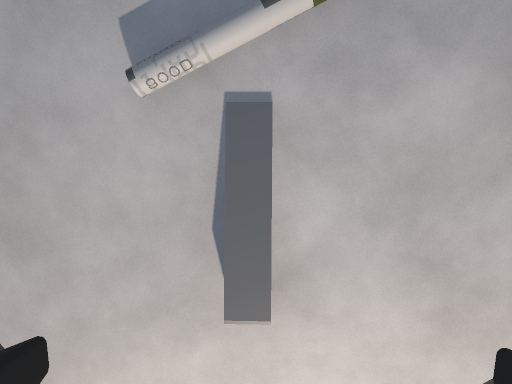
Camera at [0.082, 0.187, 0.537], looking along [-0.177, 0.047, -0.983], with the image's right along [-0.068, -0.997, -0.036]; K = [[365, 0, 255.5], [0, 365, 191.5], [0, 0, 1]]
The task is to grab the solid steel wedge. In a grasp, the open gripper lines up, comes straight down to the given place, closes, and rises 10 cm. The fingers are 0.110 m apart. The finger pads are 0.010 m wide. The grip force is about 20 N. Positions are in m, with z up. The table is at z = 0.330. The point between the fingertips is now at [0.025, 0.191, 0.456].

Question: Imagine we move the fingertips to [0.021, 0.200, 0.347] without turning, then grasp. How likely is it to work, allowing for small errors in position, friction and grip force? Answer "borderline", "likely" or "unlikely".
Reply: borderline

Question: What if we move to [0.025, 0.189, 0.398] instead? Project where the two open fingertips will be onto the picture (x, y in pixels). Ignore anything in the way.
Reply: [136, 266] and [411, 271]

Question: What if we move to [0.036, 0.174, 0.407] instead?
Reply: [164, 244] and [462, 249]

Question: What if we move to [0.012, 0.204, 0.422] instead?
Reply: [76, 328] and [394, 336]

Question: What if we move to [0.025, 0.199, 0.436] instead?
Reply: [62, 315] and [429, 324]
